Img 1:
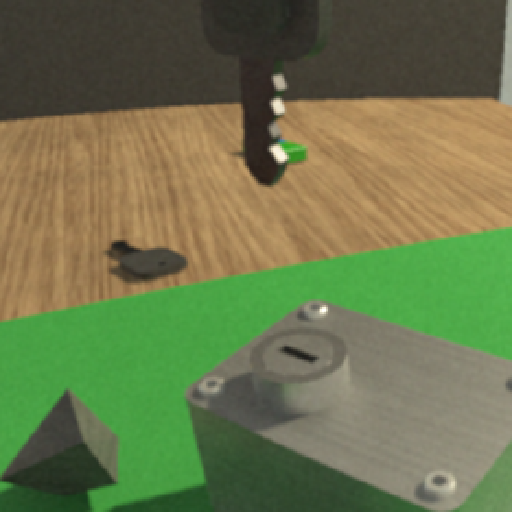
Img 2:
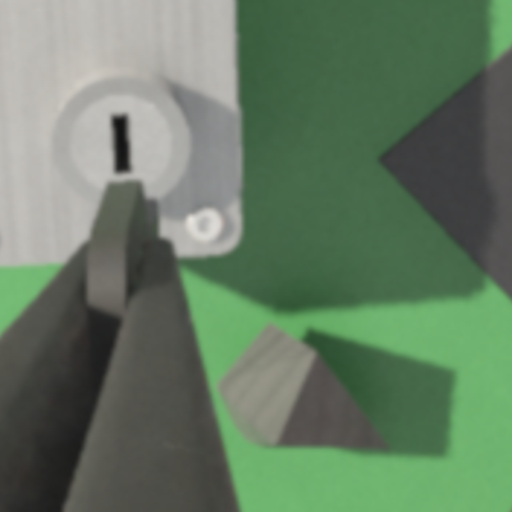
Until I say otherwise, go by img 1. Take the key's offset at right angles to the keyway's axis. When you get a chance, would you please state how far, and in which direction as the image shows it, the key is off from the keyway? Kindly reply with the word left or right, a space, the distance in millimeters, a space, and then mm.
left 2.1 mm
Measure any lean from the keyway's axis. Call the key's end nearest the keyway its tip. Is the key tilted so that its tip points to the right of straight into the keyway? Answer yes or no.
no
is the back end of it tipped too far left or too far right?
right
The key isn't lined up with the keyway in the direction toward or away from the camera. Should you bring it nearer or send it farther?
Farther
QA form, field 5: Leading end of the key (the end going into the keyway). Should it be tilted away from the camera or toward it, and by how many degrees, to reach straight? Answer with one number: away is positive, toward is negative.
3°
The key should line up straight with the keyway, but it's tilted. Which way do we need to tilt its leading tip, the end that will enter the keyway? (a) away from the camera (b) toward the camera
a
